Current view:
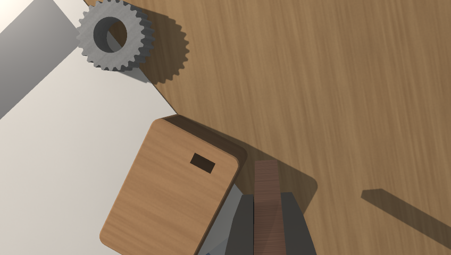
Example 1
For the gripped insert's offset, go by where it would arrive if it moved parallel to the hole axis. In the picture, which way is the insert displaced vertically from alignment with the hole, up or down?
Up

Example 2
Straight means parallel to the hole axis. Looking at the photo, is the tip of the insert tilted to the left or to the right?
To the left.

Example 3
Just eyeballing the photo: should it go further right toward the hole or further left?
It should go further left.

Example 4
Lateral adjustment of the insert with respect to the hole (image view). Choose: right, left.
Left

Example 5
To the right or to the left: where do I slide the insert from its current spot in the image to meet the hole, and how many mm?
To the left, 24.1 mm

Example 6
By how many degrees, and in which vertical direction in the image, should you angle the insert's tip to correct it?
13° down

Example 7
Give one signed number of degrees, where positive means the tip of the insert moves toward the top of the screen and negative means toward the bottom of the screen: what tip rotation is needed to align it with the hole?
-13

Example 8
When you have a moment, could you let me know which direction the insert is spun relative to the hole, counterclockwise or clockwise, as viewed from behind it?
Counterclockwise
